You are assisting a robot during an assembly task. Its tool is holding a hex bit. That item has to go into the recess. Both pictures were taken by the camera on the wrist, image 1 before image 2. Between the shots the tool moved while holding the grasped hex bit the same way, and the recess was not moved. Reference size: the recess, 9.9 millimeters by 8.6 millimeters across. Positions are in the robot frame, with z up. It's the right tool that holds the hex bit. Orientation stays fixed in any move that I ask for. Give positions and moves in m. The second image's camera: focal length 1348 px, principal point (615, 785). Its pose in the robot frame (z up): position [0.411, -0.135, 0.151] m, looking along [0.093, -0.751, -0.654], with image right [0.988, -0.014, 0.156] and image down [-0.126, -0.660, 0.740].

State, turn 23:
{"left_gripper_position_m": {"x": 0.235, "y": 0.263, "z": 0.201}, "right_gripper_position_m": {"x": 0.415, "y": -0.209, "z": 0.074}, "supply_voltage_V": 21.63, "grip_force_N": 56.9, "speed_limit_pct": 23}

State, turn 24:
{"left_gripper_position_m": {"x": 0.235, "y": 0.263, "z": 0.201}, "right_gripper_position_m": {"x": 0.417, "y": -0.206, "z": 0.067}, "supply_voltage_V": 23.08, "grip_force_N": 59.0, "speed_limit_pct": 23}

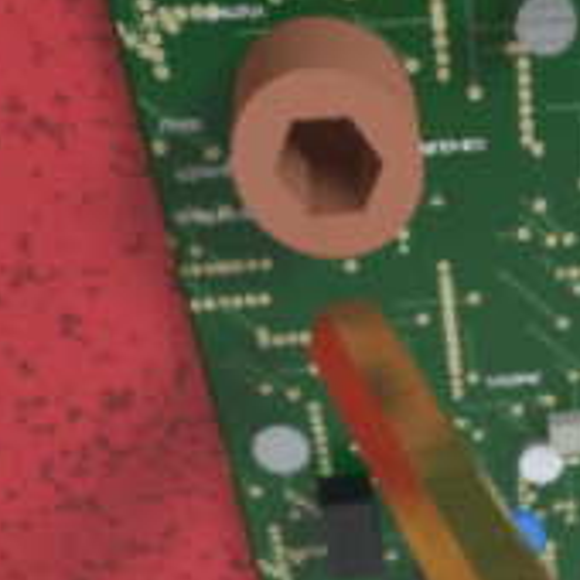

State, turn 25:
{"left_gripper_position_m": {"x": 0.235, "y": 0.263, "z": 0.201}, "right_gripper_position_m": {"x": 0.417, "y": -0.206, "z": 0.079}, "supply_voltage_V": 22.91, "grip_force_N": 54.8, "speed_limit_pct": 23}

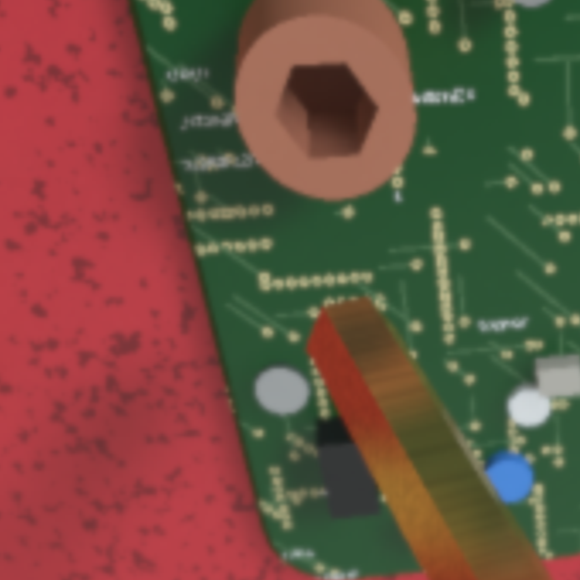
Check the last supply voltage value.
22.91 V
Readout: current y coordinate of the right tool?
-0.206 m
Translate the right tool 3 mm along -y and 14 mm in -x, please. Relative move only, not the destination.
{"x": -0.014, "y": -0.003, "z": 0.000}
